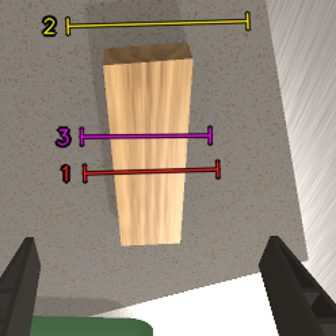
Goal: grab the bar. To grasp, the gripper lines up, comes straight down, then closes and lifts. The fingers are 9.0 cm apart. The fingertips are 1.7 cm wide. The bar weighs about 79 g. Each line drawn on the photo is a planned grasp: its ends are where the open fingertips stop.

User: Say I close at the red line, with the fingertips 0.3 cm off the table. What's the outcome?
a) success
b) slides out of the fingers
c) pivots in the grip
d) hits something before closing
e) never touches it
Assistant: a
